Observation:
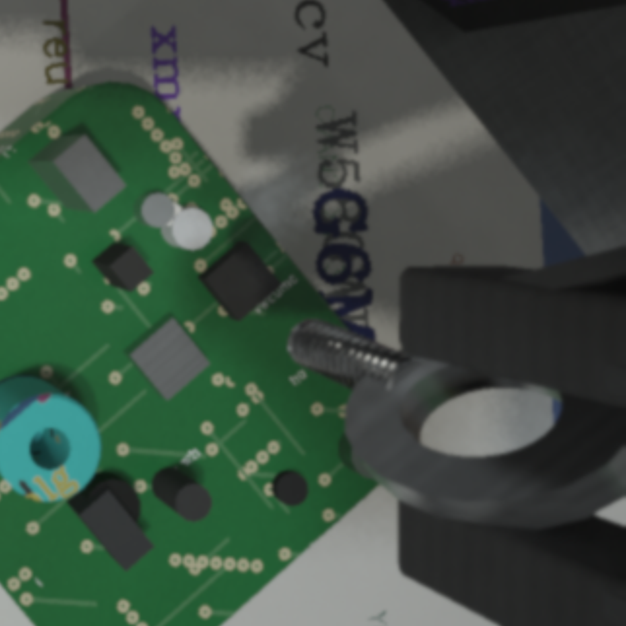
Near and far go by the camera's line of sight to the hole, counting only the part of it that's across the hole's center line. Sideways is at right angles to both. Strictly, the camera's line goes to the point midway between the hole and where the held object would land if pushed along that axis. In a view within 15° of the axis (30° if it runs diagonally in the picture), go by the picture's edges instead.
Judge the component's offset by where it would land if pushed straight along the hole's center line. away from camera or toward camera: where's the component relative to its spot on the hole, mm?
away from camera, 5 mm

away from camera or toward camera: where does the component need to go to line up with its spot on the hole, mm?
toward camera, 5 mm

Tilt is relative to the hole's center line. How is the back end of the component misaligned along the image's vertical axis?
Tilted down

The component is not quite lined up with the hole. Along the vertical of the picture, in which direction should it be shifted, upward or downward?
Downward

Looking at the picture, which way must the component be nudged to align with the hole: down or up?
Down
